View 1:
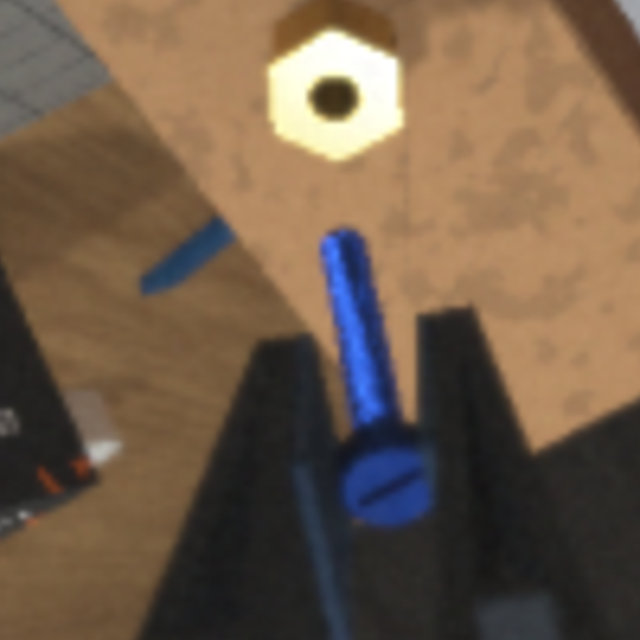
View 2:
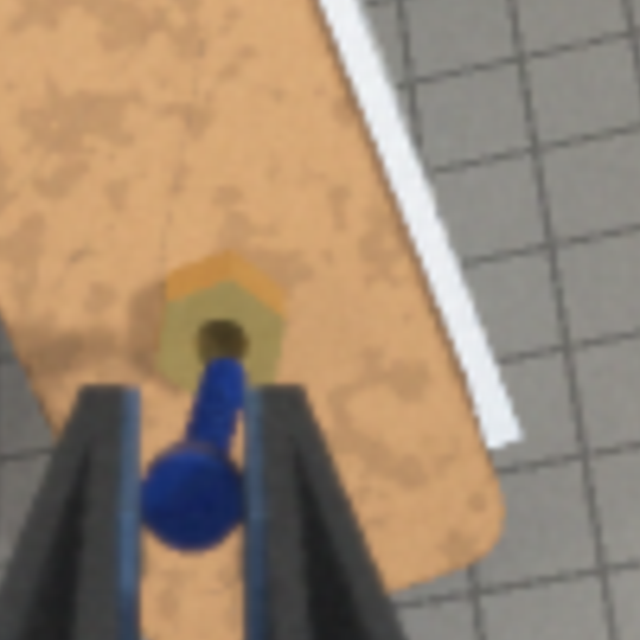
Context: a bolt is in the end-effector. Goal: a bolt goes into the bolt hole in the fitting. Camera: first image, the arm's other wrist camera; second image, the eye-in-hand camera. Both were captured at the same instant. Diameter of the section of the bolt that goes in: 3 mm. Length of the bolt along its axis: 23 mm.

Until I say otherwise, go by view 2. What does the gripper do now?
Tilt the bolt's rear end 5° to the right and 4° away from the viewer, pivoting on its tip. Move the bolt 3 mm away from the viewer. Then slide it straight in.
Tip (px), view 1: (343, 245)
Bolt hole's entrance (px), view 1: (334, 97)
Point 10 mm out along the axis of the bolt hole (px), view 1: (335, 170)
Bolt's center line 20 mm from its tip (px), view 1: (383, 448)
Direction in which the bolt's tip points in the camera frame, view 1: [-0.12, -0.52, 0.85]
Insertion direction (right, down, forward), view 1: [-0.02, -0.47, 0.88]
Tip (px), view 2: (224, 379)
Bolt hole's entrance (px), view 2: (220, 344)
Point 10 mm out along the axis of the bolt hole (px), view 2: (222, 397)
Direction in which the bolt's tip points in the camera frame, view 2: [0.09, -0.21, 0.97]
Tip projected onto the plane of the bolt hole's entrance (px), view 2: (222, 304)
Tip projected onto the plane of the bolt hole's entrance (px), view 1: (341, 135)

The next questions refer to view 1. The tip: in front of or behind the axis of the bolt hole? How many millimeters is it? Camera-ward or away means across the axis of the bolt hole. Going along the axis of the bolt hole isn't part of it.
Behind, 3 mm

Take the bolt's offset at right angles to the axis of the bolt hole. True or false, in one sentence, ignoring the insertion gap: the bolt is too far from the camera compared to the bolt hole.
True, it is too far from the camera.

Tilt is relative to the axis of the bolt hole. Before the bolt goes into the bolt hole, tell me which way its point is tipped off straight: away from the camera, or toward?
Toward

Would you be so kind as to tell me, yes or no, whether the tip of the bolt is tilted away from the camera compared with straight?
No
